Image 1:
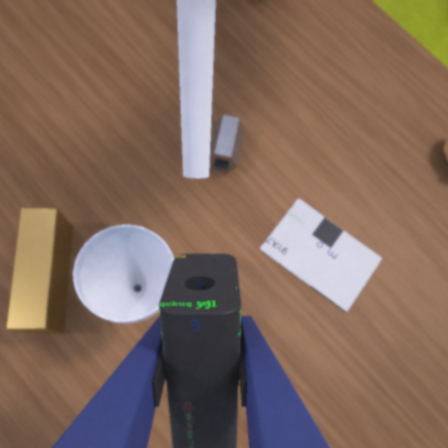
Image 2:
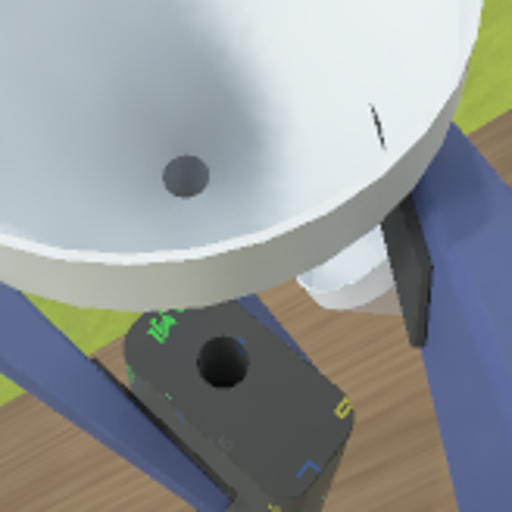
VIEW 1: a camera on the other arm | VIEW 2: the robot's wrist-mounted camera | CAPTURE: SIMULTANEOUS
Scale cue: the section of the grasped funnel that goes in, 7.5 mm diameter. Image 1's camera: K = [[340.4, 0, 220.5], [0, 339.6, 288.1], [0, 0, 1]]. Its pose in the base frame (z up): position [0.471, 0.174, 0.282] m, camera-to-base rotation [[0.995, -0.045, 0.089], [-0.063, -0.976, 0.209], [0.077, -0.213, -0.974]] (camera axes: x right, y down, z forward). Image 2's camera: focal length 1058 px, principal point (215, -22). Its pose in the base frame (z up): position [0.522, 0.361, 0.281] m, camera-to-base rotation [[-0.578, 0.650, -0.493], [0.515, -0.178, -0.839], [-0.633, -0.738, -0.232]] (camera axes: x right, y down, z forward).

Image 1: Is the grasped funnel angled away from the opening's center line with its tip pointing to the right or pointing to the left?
Left

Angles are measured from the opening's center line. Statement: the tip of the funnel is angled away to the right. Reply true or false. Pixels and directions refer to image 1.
false

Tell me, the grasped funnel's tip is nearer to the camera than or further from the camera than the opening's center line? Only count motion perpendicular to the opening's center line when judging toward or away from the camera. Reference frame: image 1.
Nearer

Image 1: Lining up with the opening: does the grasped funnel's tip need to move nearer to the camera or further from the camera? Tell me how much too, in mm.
3.9 mm further

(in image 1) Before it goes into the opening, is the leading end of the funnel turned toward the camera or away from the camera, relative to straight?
away

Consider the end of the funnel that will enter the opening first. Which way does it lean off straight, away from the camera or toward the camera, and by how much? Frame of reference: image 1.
Away from the camera, 2.2°
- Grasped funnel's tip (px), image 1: (196, 175)
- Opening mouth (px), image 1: (199, 283)
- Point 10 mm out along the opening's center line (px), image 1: (198, 250)
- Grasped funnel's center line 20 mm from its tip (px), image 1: (196, 75)
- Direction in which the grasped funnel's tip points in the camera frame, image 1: [-0.04, 0.87, 0.48]
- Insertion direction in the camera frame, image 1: [0.00, 0.89, 0.45]
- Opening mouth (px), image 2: (223, 362)
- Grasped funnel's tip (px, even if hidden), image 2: (203, 284)
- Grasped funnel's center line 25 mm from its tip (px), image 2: (192, 215)
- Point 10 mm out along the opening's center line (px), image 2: (223, 343)
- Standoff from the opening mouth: 30.0 mm
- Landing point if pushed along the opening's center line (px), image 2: (205, 348)
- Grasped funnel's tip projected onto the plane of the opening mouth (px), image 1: (199, 289)
